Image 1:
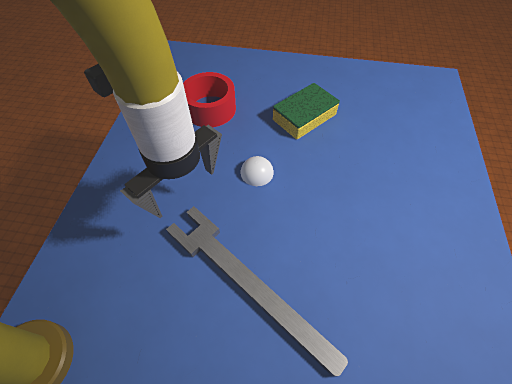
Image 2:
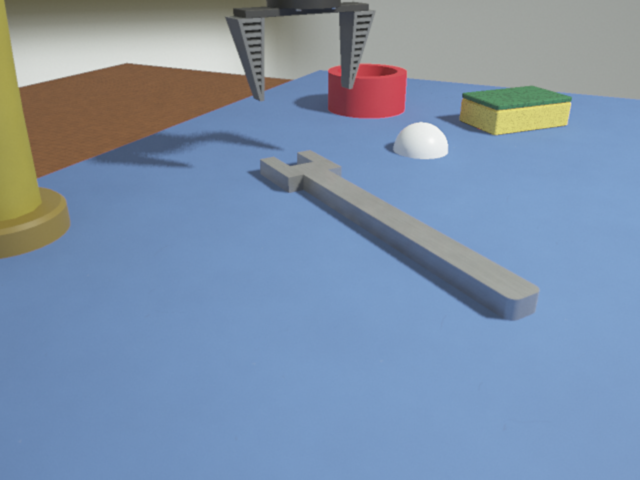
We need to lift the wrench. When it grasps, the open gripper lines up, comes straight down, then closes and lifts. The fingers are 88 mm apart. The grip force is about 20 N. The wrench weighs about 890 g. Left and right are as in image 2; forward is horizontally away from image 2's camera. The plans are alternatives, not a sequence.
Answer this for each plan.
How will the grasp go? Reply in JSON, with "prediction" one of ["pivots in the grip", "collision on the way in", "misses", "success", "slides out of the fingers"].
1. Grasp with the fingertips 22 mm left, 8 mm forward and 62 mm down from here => {"prediction": "misses"}
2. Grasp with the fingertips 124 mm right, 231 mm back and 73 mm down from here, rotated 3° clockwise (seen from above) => {"prediction": "collision on the way in"}
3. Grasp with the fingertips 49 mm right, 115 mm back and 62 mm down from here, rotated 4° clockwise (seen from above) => {"prediction": "success"}
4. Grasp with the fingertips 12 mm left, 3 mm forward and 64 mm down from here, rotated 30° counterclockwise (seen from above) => {"prediction": "collision on the way in"}
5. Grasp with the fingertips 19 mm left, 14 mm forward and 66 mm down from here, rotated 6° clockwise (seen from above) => {"prediction": "misses"}
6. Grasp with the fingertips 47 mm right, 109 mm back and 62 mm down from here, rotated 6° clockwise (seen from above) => {"prediction": "success"}
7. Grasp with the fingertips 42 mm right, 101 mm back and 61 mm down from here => {"prediction": "success"}
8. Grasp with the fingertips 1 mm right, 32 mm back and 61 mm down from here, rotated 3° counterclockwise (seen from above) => {"prediction": "pivots in the grip"}
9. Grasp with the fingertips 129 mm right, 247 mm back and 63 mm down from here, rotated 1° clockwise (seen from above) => {"prediction": "pivots in the grip"}
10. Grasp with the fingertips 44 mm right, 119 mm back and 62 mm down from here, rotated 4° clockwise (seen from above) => {"prediction": "success"}
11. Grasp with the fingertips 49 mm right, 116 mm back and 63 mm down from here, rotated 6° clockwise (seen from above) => {"prediction": "success"}
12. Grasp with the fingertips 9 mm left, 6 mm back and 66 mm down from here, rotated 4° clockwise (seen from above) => {"prediction": "pivots in the grip"}
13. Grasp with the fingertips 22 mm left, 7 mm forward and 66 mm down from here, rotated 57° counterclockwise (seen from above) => {"prediction": "collision on the way in"}
